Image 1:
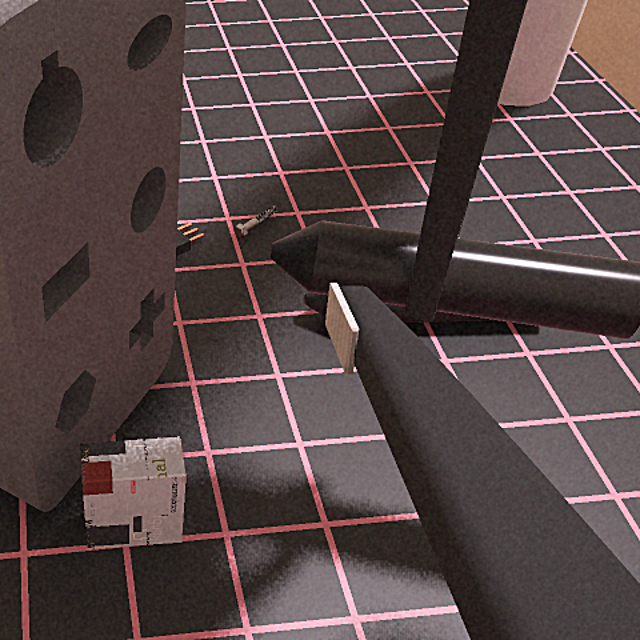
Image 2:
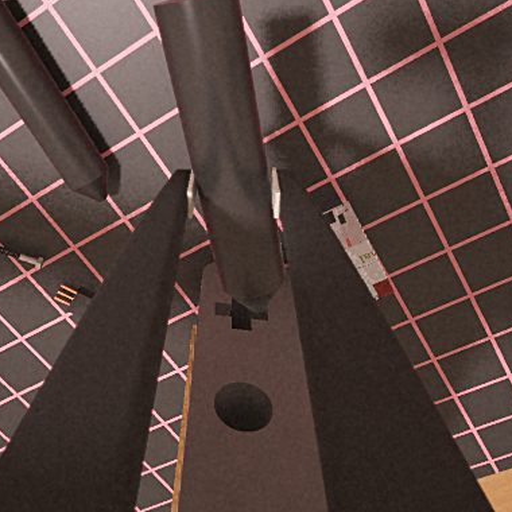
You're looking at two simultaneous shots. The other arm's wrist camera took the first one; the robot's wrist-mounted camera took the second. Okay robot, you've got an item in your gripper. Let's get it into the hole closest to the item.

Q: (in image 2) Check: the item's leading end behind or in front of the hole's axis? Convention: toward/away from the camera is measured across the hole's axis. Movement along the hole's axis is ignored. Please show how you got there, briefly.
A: Image 2: tip at (258, 308), hole at (243, 405)
Image 1: tip at (271, 250), hole at (148, 200)
Let g be the gap along the axis, d the offset away from image 2's camera, and s the offset to the right in image 2
s ≈ -1.1 mm
In image 2 it looks 31.7 mm out along the axis: 0.66 g + 0.75 d = 31.7
In image 1 it looks 1.8 mm across the axis (down is positive): 0.86 d + 0.51 s = 1.8
Solving: g = 44.9 mm, d = 2.7 mm
Final answer: Behind

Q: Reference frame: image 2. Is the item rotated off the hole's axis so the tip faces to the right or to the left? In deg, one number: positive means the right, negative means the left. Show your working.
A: Tip at (258, 308)
50 mm back along its center line: (232, 181)
If it were straight, that would be at (283, 178)
The difference has a component of 48.7 px to the left
At about 3.26 px/mm, that's 48.7 / 3.26 = 14.9 mm
Its back end leans asin(14.9 / 50) = 17° that way, so its tip points to the right
Final answer: 17

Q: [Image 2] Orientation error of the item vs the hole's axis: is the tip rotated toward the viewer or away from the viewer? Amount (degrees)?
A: Away, 4 degrees
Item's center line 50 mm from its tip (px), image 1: (437, 273)
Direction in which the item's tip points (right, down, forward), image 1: [-0.97, -0.16, 0.21]
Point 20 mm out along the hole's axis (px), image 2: (250, 367)
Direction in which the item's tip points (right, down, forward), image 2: [0.20, 0.89, 0.41]
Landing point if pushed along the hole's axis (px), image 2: (241, 399)
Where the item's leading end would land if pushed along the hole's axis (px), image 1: (149, 206)

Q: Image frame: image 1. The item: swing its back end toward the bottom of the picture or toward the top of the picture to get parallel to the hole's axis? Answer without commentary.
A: Down

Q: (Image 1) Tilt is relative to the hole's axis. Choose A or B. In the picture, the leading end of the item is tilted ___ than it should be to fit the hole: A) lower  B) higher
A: A
